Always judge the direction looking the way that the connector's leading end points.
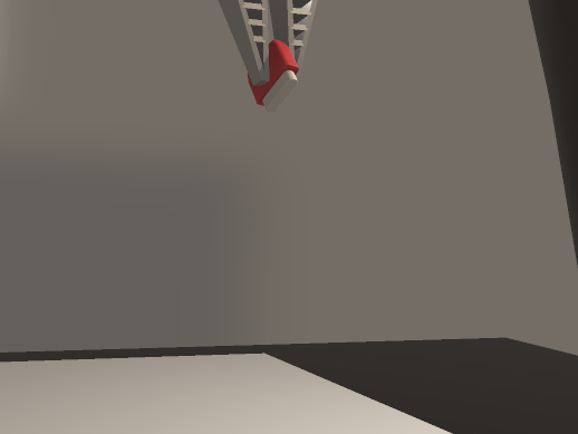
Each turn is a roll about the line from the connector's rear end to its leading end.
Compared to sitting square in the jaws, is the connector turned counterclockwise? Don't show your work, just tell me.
Yes
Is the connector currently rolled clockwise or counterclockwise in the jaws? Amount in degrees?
11 degrees counterclockwise
